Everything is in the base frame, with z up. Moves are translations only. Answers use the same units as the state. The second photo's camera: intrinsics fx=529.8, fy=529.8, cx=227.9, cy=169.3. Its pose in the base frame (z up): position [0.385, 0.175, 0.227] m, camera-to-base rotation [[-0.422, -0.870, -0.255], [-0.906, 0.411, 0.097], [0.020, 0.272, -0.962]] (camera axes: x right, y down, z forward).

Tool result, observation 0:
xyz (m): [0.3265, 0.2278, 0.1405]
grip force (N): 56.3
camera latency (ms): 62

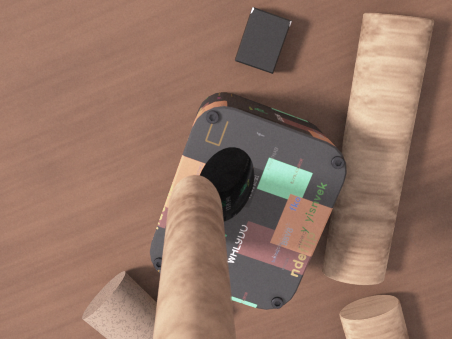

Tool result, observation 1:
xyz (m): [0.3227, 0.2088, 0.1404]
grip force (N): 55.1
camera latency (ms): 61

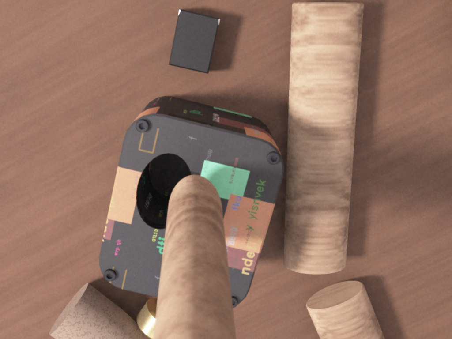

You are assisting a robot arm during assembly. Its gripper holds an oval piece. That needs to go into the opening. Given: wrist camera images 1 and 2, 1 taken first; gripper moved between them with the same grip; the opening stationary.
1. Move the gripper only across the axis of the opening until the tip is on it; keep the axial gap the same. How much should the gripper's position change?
[0.0086, 0.0087, 0.0000]
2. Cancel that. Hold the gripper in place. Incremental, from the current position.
[0.0000, 0.0000, 0.0000]
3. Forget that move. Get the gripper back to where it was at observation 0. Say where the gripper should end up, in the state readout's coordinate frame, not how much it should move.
[0.3265, 0.2278, 0.1405]
